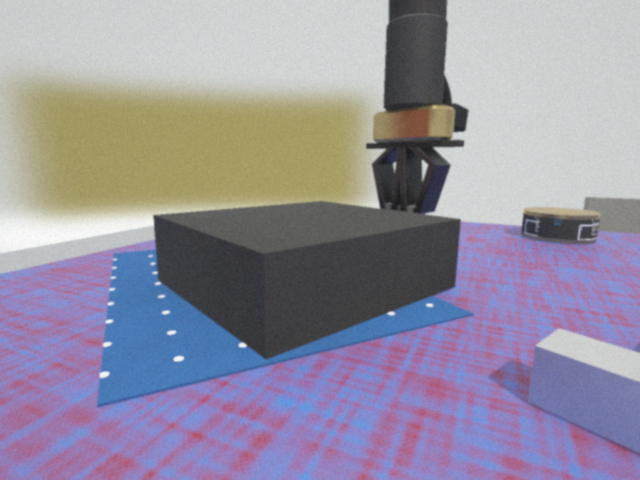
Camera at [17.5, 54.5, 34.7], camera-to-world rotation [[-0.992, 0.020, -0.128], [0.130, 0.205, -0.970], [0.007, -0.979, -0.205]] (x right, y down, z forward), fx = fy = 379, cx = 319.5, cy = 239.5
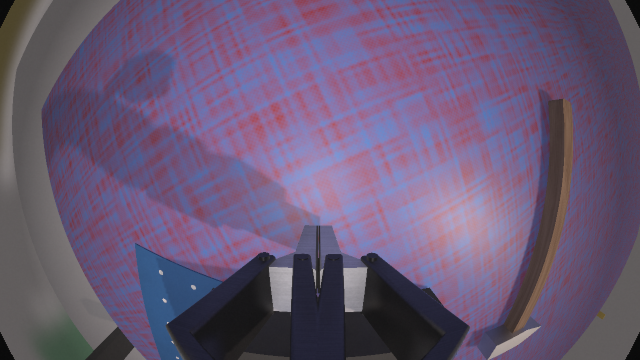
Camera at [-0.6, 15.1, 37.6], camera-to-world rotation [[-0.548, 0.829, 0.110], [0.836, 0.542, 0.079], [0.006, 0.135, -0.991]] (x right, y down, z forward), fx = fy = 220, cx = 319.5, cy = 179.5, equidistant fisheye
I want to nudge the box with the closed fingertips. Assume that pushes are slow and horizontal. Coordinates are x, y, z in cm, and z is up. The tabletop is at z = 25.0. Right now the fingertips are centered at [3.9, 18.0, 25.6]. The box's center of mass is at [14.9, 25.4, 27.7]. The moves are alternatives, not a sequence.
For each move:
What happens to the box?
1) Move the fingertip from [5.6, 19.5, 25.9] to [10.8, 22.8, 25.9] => It slides along with almost no turn.
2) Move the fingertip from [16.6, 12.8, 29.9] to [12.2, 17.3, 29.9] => It slides, and turns clockwise by about 15° (seen from above).
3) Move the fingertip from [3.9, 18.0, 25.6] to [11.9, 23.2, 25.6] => It slides along with almost no turn.
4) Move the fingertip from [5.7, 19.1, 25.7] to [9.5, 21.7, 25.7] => It slides along with almost no turn.
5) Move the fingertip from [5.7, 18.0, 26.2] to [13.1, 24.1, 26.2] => It slides along with almost no turn.
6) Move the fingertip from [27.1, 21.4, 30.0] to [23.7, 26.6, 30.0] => It slides, and turns counterclockwise by about 15° (seen from above).
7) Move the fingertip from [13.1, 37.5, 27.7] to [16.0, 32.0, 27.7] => It slides, and turns clockwise by about 10° (seen from above).
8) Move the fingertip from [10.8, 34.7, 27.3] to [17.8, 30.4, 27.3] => It slides, and turns clockwise by about 25° (seen from above).
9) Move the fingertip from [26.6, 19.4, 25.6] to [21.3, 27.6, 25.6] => It slides, and turns counterclockwise by about 30° (seen from above).
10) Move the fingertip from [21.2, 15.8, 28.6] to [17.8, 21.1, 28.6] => It slides along with almost no turn.
